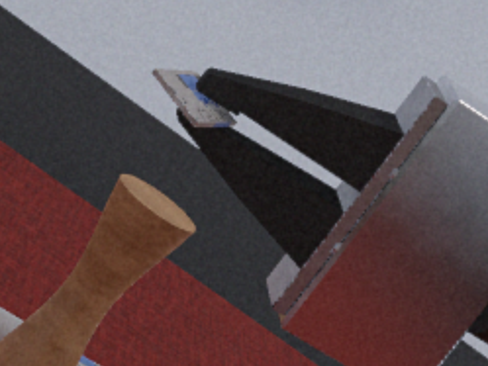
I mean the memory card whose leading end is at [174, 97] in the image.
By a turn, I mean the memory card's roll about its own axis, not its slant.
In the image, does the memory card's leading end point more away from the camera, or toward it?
Toward
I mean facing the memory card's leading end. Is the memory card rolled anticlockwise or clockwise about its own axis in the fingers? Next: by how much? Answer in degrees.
10° clockwise
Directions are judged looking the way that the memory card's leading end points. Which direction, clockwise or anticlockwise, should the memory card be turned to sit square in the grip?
Clockwise
